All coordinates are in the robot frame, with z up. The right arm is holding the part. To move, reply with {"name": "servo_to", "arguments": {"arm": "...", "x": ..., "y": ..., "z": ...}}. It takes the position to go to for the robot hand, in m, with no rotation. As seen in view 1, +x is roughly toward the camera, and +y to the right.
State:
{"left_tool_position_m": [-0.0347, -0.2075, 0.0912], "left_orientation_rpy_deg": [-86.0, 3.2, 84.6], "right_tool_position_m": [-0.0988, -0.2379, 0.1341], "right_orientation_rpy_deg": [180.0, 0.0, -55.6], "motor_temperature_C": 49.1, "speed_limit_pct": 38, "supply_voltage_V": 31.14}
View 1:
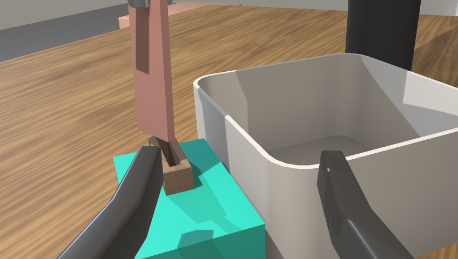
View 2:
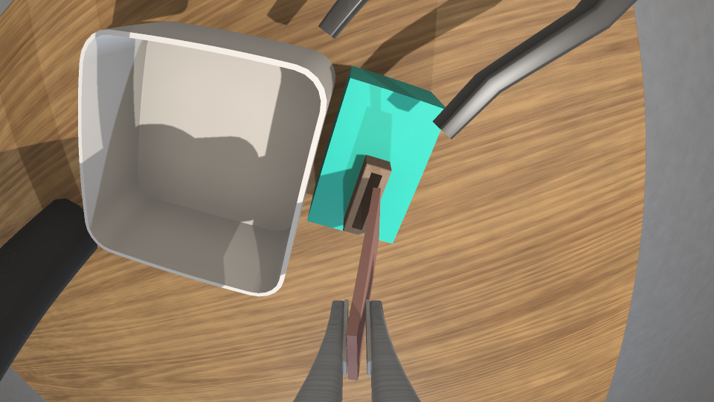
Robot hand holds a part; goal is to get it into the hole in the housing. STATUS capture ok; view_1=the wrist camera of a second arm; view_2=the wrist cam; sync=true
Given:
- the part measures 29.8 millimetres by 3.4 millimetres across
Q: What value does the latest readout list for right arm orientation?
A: [180.0, 0.0, -55.6]

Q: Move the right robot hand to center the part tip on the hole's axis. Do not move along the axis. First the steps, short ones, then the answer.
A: Now at [-0.0988, -0.2379, 0.1341]
Move by [-0.0014, 0.0045, 0.0000]
x: -0.0988 - 0.0014 = -0.1002
y: -0.2379 + 0.0045 = -0.2334
z: 0.1341 + 0.0000 = 0.1341
=> {"name": "servo_to", "arguments": {"arm": "right", "x": -0.1002, "y": -0.2334, "z": 0.1341}}

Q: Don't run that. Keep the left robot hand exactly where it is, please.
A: {"name": "servo_to", "arguments": {"arm": "left", "x": -0.0347, "y": -0.2075, "z": 0.0912}}
